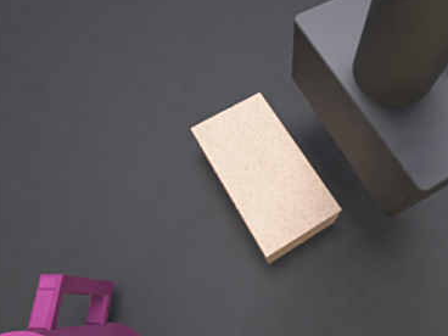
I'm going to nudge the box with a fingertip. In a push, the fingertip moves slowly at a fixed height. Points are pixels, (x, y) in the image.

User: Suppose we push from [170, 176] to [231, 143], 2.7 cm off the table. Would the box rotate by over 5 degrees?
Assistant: Yes
